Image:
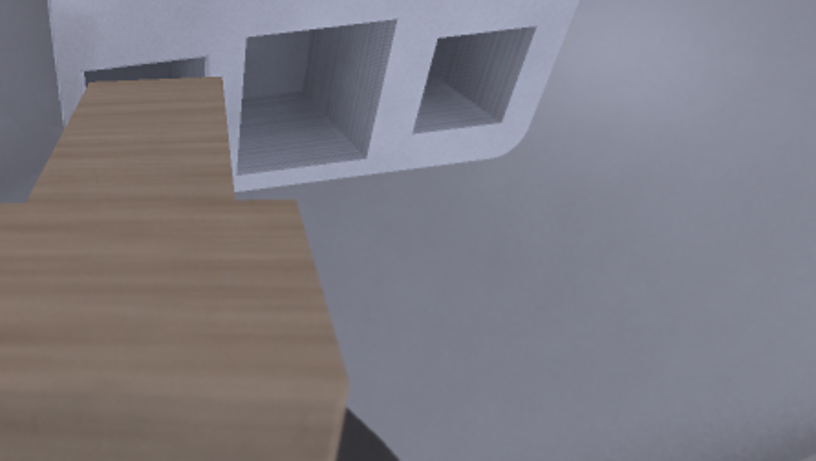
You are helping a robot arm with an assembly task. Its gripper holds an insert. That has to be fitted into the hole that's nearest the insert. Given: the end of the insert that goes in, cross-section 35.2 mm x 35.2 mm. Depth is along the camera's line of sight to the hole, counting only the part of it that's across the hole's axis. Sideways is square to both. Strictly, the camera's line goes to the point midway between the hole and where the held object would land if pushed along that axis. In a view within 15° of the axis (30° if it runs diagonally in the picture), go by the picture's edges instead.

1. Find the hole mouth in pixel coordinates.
(147,123)

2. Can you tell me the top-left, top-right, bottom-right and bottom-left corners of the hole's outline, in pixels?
(84,72), (206,57), (202,168), (95,182)

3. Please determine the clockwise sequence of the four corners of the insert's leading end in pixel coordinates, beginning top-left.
(89,82), (222,76), (218,200), (99,201)

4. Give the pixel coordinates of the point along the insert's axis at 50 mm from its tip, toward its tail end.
(143,226)

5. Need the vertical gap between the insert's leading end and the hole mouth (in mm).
19.7 mm

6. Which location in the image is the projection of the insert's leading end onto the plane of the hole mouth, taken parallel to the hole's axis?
(144,114)

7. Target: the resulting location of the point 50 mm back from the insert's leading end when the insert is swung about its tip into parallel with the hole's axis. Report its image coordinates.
(198,245)

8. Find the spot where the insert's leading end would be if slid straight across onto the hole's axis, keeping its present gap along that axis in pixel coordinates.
(159,153)

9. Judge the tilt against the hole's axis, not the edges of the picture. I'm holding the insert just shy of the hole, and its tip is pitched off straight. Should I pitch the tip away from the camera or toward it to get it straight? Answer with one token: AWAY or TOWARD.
TOWARD

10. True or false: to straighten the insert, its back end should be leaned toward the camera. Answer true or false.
false

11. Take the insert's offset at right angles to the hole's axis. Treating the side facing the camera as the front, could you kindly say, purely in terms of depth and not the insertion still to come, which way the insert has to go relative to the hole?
Toward the back

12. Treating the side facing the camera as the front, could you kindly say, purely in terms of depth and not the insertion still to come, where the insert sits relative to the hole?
In front of it

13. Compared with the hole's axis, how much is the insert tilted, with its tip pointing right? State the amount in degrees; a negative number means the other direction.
11

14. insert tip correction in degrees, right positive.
-11
